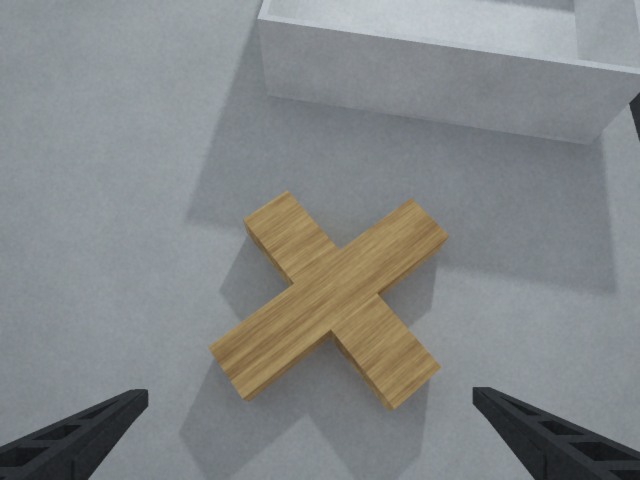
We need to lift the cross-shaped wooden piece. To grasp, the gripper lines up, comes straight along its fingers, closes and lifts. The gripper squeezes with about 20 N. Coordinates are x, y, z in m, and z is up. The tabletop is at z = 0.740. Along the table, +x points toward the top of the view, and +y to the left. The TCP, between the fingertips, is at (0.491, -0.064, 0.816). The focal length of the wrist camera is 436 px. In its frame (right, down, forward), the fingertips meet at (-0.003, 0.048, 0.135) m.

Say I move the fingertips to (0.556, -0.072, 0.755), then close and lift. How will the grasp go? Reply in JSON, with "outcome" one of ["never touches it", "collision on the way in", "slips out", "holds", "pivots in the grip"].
{"outcome": "holds"}
